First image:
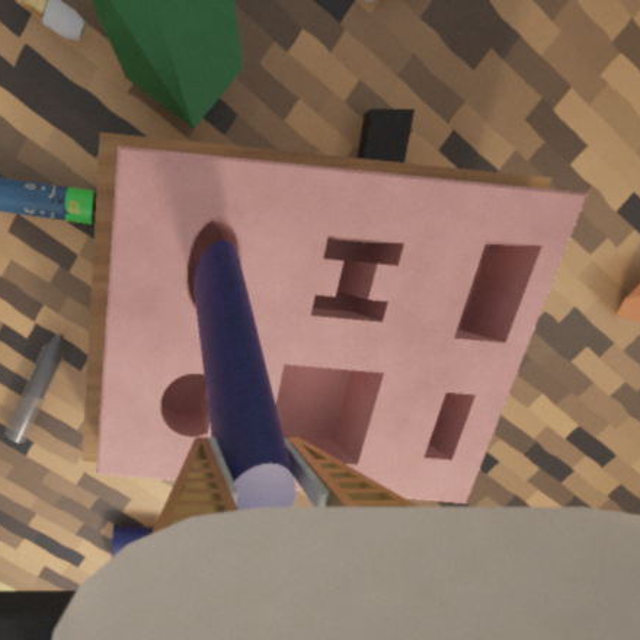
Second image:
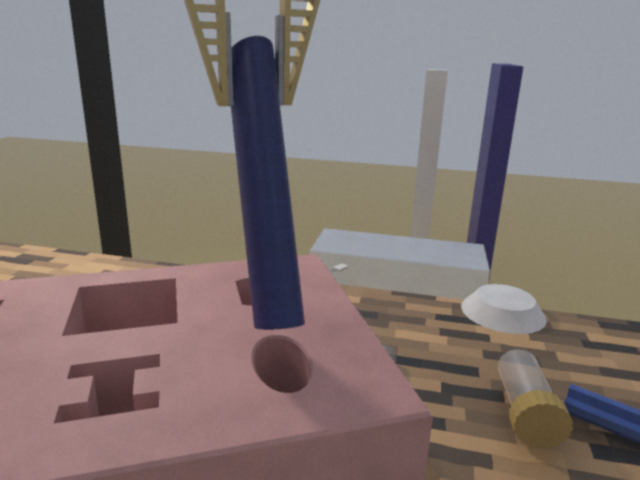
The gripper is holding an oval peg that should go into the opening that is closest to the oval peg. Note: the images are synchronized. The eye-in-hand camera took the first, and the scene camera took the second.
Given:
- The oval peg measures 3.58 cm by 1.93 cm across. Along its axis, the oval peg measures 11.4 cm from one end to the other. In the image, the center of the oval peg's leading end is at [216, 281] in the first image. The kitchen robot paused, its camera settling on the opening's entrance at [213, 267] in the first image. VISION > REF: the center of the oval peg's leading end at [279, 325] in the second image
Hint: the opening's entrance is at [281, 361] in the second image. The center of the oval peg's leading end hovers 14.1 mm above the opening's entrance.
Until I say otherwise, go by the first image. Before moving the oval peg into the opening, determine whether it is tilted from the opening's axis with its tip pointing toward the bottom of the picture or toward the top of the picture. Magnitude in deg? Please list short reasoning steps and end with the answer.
Tip at [216, 281]
50 mm back along its center line: [230, 356]
If it were straight, that would be at [240, 293]
The difference has a component of 65.0 px toward the bottom of the picture
At about 2.95 px/mm, that's 65.0 / 2.95 = 22.0 mm
Its back end leans asin(22.0 / 50) = 26° that way, so its tip points toward the top of the picture
So: up, 26 degrees

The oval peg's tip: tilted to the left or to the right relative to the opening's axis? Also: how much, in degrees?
right, 1 degree

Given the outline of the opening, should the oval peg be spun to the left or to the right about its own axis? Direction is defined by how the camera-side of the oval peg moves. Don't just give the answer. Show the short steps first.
Across its tip, its midline runs from [194, 281] to [239, 281]
Matched to the opening, that would run from [194, 279] to [239, 283]
So it's rolled about 5° to the left
So: right

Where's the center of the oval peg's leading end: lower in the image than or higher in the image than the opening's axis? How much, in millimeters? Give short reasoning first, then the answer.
Tip at [216, 281], opening at [213, 267]
Gap along the axis ≈ 14.1 mm
Pushed straight in, it lands at [211, 278]
Its miss has a component of 11.4 px toward the bottom of the picture
Scale that way ≈ 2.37 px/mm
Offset = 11.4 / 2.37 = 4.8 mm
So: lower, 4.8 mm

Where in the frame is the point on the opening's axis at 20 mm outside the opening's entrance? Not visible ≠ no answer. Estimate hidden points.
[220, 270]

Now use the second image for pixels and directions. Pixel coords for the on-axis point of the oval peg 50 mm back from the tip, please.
[265, 204]

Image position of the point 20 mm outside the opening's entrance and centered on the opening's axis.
[281, 318]

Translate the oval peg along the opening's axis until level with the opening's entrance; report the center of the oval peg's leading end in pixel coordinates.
[278, 354]
